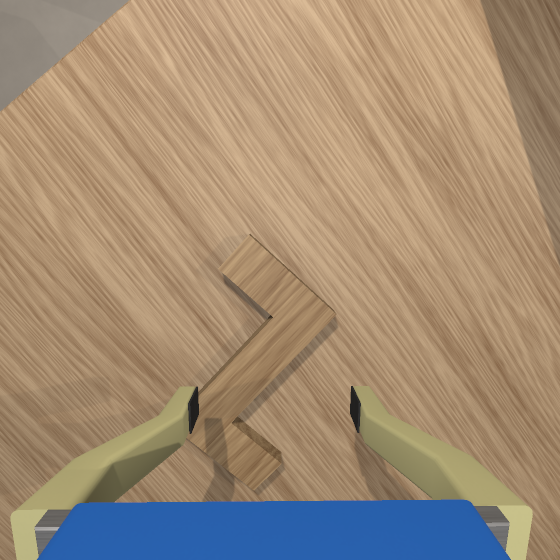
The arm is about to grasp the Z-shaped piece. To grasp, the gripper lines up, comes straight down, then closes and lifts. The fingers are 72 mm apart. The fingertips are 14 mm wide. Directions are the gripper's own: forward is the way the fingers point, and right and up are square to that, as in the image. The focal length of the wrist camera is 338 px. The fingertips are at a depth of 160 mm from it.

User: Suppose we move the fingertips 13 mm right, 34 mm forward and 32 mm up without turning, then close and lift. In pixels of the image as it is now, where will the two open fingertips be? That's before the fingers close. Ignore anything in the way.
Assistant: (232, 315) and (361, 315)

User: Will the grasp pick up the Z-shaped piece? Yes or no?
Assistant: Yes
